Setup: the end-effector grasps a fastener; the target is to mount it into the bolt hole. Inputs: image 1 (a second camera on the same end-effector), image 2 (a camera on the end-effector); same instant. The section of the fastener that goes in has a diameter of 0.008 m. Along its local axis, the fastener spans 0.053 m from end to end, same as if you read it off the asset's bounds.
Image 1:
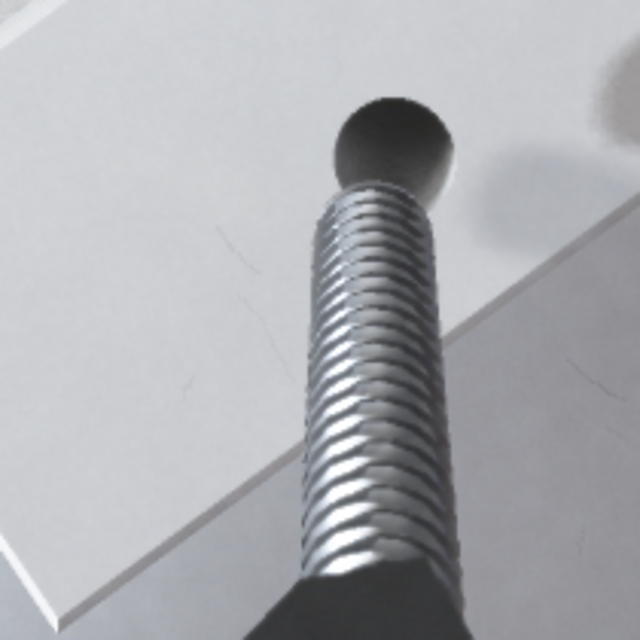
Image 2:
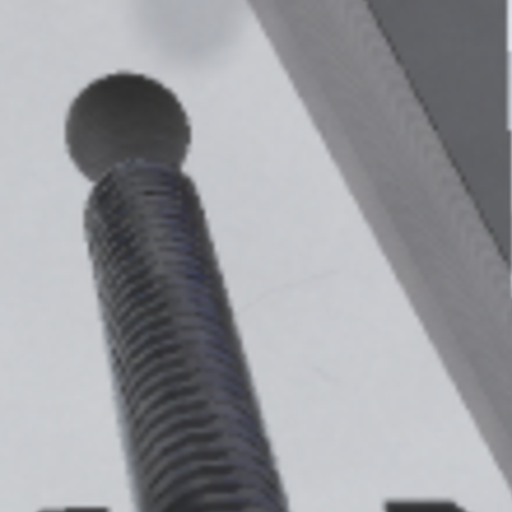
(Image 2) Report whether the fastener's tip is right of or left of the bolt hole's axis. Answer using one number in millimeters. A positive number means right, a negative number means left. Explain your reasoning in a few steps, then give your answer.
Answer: Tip at [142, 213], bolt hole at [127, 133]
Gap along the axis ≈ 8.7 mm
Pushed straight in, it lands at [150, 156]
Its miss has a component of 25.6 px right
Scale that way ≈ 14.6 px/mm
Offset = 25.6 / 14.6 = 1.8 mm
Answer: 1.8
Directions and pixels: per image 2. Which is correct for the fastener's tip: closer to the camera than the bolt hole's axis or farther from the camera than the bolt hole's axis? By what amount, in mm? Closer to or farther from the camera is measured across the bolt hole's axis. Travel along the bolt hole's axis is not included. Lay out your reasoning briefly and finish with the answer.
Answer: Image 2: tip at [142, 213], bolt hole at [127, 133]
Image 1: tip at [373, 235], bolt hole at [394, 159]
Let g be the gap along the axis, d the offset away from image 2's camera, and s the offset to the right in image 2
s ≈ 1.8 mm
In image 2 it looks 4.7 mm out along the axis: 0.4 g + 0.92 d - 0.01 s = 4.7
In image 1 it looks -1.3 mm across the axis (right is positive): -1.0 d + 0.03 s = -1.3
Solving: g = 8.7 mm, d = 1.4 mm
Answer: Farther, 1.4 mm
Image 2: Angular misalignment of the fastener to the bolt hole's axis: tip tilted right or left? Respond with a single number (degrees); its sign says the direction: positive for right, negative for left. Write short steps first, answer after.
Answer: Tip at [142, 213]
30 mm back along its center line: [200, 464]
If it were straight, that would be at [110, 467]
The difference has a component of 88.3 px right
At about 18.93 px/mm, that's 88.3 / 18.93 = 4.7 mm
Its back end leans asin(4.7 / 30) = 9° that way, so its tip points left
Answer: -9
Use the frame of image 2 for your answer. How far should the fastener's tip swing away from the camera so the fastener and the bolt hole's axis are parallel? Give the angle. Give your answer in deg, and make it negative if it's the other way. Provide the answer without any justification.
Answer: -2
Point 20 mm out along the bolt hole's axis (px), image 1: [392, 284]
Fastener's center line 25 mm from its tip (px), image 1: [378, 518]
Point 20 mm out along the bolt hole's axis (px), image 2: [106, 271]
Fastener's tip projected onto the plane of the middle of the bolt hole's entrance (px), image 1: [375, 184]
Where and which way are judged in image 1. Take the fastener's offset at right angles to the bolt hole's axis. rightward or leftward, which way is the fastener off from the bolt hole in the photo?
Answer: leftward
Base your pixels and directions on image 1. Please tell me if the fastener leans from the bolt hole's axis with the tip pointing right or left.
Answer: Left
